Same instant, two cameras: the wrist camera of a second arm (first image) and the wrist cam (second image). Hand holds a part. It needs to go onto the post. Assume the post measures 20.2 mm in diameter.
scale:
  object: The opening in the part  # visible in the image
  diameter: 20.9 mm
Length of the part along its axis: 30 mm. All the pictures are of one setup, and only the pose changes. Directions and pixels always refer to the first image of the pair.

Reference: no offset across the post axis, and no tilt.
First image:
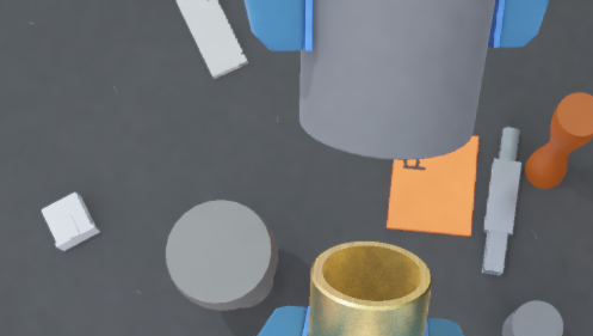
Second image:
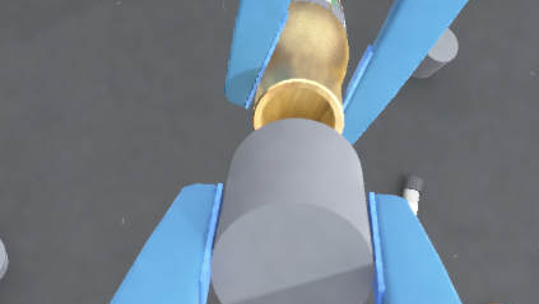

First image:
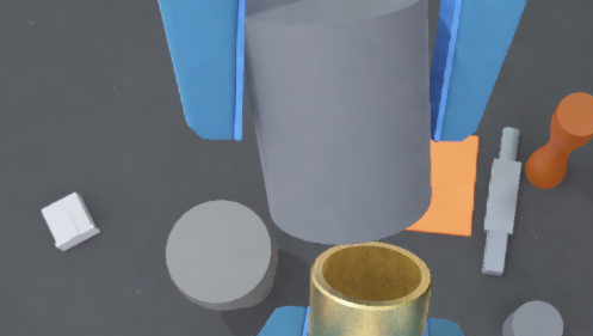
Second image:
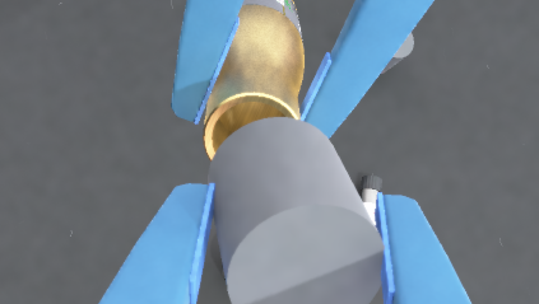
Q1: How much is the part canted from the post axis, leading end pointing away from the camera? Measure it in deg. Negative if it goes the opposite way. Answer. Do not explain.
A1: 2

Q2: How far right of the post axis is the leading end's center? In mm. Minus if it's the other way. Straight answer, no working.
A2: -4.3

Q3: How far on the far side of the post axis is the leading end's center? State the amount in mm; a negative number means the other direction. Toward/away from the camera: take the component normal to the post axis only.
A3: 0.0

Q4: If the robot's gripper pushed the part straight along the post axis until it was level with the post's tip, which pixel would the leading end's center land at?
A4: (345, 269)

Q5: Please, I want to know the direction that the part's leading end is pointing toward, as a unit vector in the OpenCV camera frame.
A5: [0.07, 0.80, 0.59]

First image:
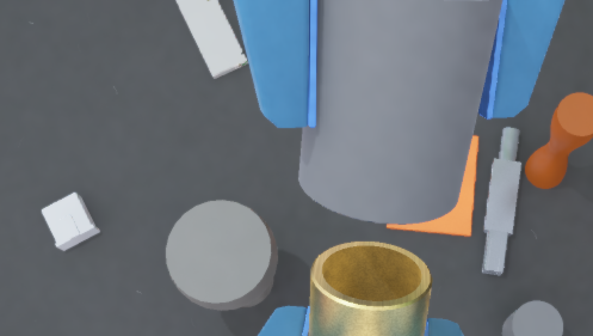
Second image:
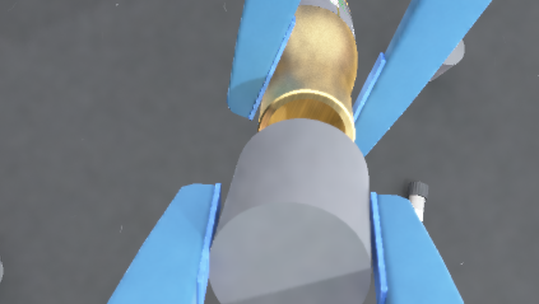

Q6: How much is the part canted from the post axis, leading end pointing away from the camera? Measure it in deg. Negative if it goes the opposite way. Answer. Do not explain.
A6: -1

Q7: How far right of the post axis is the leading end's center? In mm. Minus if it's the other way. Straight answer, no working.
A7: -0.2

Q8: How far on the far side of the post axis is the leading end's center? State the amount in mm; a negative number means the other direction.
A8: 2.0

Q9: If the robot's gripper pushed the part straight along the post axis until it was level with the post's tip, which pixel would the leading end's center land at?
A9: (371, 265)

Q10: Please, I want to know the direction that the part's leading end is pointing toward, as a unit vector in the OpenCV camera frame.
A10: [-0.13, 0.83, 0.54]
